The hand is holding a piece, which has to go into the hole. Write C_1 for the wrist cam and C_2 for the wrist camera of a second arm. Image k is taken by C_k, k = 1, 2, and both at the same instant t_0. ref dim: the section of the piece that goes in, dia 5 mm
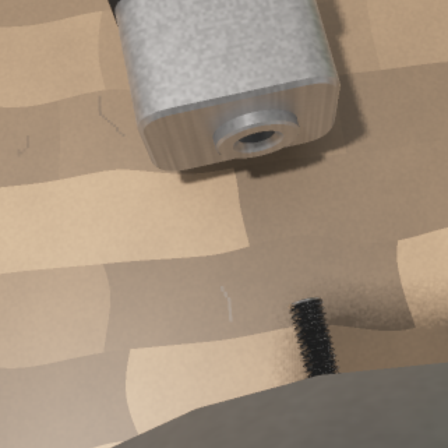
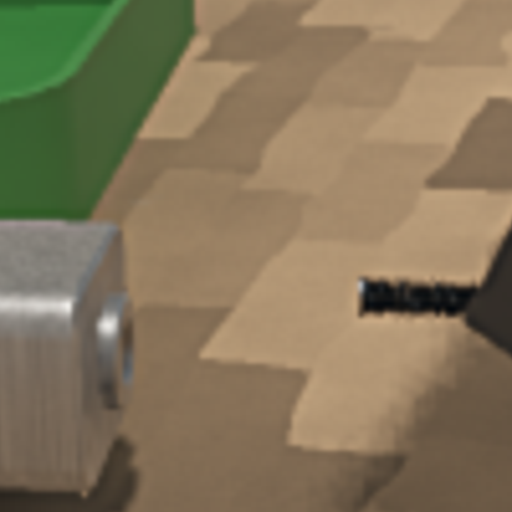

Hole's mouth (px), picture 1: (258, 142)
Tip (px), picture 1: (304, 301)
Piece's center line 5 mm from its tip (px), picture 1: (314, 338)
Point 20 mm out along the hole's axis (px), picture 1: (289, 265)
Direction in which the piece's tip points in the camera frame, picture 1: [-0.23, -0.92, 0.33]
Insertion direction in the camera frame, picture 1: [-0.23, -0.91, 0.34]
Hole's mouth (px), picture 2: (128, 352)
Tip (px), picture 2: (359, 296)
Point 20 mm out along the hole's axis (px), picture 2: (299, 358)
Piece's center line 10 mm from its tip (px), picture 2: (449, 299)
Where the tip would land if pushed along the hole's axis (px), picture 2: (125, 290)
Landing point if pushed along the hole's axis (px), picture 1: (260, 122)
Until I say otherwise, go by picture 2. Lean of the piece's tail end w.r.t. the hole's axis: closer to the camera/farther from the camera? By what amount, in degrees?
0°
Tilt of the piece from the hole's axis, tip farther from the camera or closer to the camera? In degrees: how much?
0°
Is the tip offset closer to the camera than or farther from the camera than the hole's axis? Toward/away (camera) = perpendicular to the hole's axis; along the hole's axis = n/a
Closer
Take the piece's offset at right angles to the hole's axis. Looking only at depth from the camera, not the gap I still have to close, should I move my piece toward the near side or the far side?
Toward the far side.
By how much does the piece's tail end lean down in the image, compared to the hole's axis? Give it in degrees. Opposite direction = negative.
1
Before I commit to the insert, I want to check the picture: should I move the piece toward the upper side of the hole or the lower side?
Move it toward the lower side in the picture.
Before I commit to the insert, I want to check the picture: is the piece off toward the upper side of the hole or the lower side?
It's off toward the upper side in the picture.
